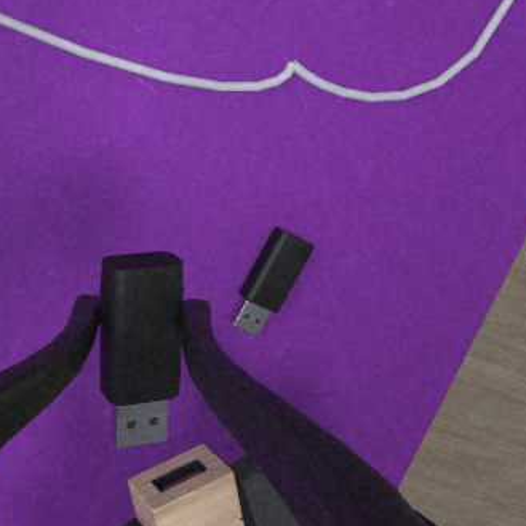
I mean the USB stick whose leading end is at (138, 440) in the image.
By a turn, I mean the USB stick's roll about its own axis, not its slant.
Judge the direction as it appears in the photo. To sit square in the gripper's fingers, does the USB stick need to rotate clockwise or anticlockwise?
Clockwise
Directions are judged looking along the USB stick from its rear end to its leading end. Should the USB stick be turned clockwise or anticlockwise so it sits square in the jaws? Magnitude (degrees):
24 deg clockwise
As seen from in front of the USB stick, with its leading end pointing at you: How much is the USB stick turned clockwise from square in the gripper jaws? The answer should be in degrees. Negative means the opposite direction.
24
